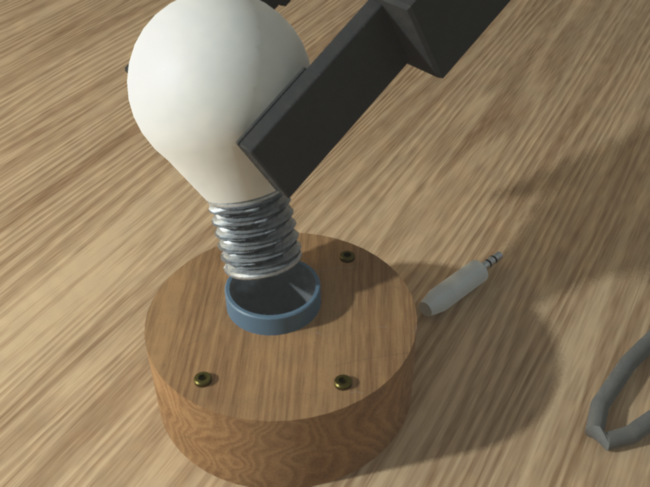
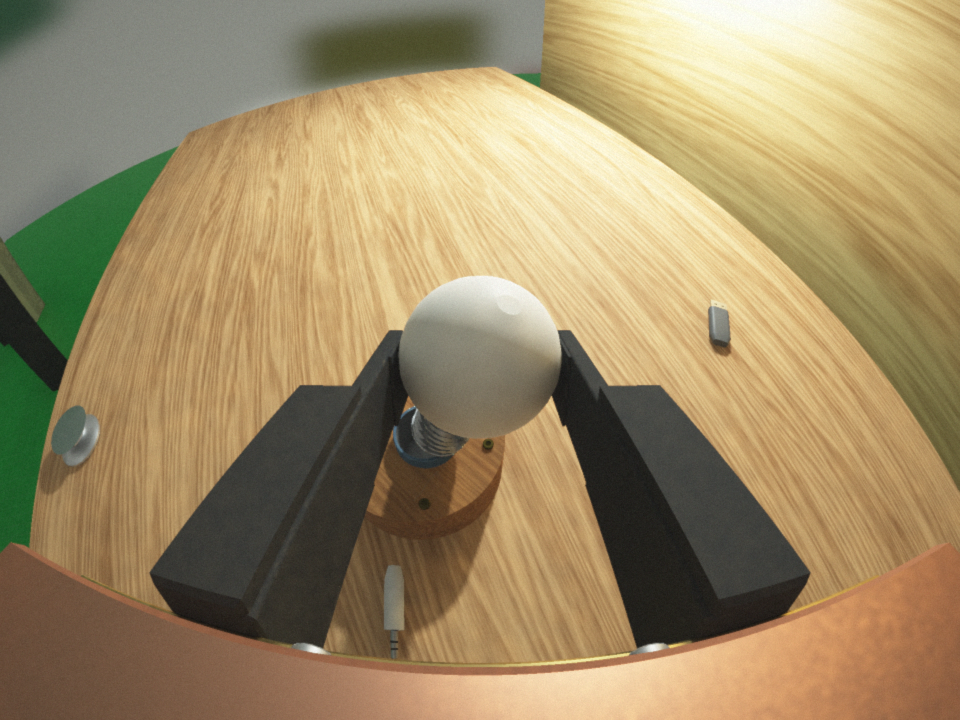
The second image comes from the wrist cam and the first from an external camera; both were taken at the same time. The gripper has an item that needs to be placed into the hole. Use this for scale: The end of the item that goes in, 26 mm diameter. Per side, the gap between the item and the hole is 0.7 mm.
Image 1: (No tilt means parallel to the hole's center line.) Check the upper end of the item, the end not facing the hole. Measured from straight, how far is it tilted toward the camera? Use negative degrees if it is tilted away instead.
-16.5°
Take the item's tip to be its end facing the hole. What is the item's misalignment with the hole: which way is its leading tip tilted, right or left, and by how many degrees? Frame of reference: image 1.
Right, 8.3 degrees
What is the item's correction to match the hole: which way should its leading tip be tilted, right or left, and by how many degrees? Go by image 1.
Left, 8.3 degrees
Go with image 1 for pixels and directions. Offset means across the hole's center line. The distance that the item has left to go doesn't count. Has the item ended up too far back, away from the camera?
Yes
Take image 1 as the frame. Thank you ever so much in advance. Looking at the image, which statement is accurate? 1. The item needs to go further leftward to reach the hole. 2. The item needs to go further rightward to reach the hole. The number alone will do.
2
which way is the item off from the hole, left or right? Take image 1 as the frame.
left
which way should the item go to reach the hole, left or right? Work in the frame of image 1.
right
